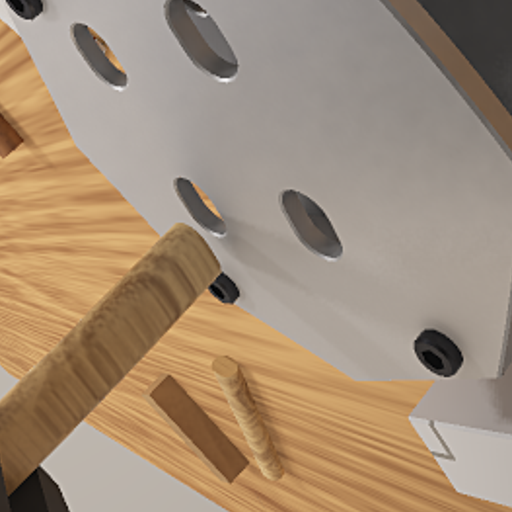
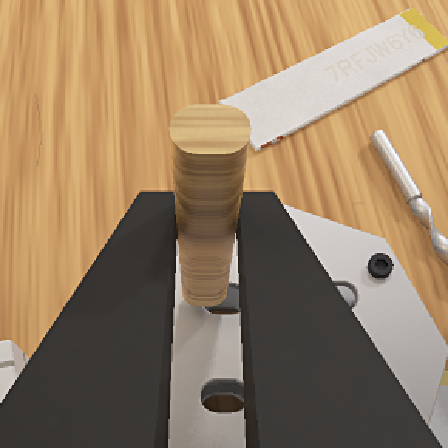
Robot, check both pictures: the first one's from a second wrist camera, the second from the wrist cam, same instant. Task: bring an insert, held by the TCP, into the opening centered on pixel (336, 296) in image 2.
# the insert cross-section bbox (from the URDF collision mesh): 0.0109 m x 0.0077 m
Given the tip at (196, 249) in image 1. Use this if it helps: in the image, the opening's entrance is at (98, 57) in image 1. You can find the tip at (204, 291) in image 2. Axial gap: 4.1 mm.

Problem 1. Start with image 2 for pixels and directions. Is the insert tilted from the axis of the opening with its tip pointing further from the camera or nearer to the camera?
Further

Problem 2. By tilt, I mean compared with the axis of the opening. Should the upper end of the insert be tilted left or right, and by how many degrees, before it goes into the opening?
Left, 2 degrees

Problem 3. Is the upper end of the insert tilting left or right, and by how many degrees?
Right, 2 degrees

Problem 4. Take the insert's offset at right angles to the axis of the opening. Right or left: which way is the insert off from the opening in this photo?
It's off to the left.

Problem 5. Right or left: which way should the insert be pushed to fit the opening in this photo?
It should be pushed to the right.
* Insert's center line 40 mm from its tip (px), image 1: (15, 437)
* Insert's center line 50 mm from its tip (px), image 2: (207, 211)
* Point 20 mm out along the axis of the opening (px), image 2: (352, 266)
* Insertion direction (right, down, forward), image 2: [0.00, 0.64, 0.77]
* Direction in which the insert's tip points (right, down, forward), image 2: [-0.01, 0.58, 0.81]
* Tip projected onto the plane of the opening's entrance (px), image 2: (204, 296)
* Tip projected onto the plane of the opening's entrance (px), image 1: (214, 231)

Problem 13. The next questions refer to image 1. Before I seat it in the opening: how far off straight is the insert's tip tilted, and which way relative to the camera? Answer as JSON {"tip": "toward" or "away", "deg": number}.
{"tip": "away", "deg": 4}

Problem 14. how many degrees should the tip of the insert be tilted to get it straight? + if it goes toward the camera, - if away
+4°
